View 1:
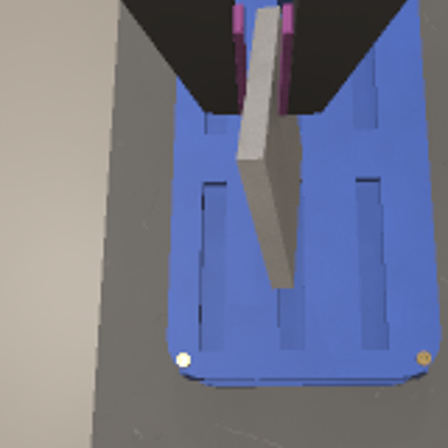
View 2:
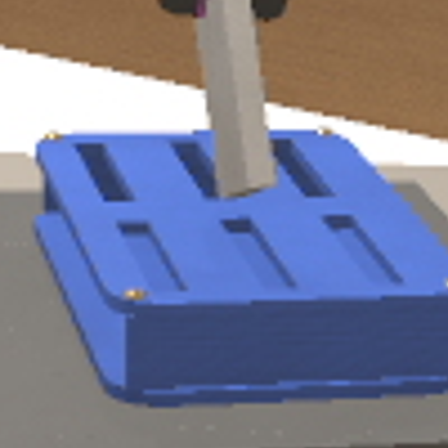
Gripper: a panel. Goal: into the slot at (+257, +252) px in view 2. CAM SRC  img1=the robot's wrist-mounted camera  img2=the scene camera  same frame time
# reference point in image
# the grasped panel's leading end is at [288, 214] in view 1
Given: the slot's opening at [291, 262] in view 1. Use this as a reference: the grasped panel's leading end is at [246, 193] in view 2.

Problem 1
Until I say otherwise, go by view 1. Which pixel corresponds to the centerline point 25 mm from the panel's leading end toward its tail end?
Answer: [275, 153]

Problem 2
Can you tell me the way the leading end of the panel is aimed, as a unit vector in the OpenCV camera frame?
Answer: [0.17, 0.54, 0.82]

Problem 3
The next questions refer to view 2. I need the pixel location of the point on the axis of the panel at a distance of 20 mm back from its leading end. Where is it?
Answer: [234, 107]

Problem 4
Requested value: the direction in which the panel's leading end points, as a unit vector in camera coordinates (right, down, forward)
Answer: [0.14, 0.99, -0.02]

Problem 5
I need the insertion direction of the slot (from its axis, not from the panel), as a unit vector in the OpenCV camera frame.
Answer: [-0.06, 0.96, 0.26]

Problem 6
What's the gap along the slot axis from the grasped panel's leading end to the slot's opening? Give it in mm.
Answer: 10.8 mm

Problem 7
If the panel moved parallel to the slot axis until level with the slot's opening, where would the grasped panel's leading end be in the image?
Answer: [245, 237]

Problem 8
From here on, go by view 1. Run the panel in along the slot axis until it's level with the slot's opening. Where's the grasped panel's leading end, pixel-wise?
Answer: [289, 226]

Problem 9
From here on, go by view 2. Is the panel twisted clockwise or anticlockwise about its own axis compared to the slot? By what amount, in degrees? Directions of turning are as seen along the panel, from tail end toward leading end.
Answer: 2° clockwise

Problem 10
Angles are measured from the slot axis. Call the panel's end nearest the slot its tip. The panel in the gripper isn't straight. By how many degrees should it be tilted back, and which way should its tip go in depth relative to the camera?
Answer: 18°, tip away from the camera

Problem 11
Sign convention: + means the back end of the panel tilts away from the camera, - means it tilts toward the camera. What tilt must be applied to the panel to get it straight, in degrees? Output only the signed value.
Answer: -18

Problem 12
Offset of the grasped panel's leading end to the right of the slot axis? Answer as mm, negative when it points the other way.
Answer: -2.9

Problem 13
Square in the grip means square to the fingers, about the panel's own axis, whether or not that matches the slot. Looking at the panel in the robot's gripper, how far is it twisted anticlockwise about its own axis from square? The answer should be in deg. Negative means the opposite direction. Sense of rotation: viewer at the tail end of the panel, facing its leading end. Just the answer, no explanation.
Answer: -5

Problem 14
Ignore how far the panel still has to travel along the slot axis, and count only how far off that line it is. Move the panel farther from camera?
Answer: No

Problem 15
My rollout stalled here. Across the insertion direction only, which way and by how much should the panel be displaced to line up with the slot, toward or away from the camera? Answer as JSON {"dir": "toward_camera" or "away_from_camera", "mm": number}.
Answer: {"dir": "toward_camera", "mm": 11.3}

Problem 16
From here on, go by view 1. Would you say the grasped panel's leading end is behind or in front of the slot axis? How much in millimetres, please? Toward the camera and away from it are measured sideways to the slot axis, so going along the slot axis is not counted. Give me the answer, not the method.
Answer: 11.6 mm behind

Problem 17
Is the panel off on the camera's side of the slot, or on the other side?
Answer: the other side

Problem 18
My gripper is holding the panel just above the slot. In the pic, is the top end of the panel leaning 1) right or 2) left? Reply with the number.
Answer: 2

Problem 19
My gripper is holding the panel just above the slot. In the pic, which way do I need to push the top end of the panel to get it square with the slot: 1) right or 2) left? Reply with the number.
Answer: 1
